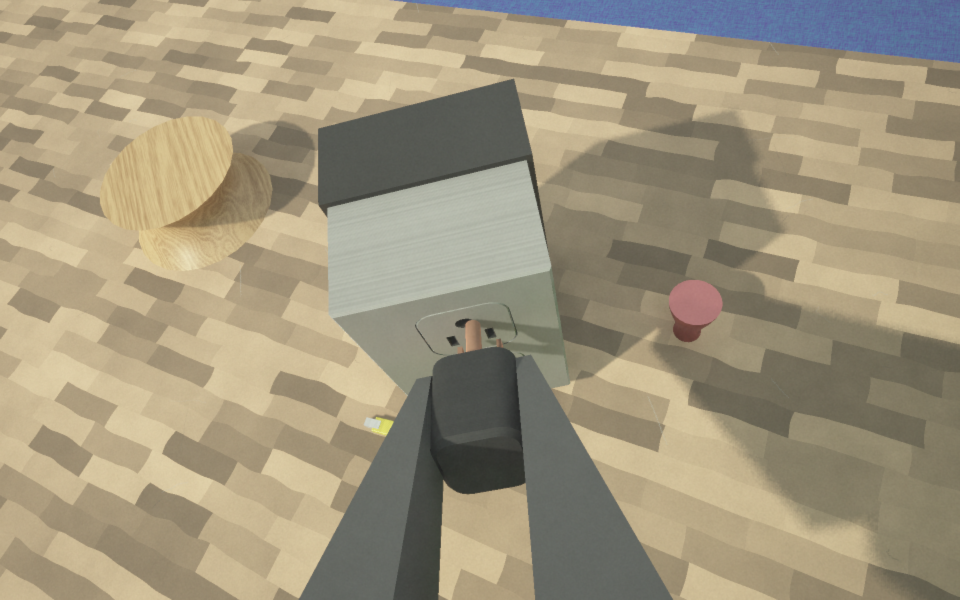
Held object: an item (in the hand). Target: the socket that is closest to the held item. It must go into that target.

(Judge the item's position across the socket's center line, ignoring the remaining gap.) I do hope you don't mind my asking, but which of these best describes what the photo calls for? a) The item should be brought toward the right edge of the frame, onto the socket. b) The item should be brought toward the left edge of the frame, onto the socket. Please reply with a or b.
b

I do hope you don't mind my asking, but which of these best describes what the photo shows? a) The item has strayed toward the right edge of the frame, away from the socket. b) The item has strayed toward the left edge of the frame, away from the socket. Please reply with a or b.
a

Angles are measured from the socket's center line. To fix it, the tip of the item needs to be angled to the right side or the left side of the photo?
It needs to be angled to the left side.

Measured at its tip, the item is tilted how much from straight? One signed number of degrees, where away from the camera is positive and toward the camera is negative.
+21°

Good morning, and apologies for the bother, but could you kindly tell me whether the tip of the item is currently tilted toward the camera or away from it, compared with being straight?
Away

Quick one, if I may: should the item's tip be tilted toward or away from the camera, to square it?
Toward
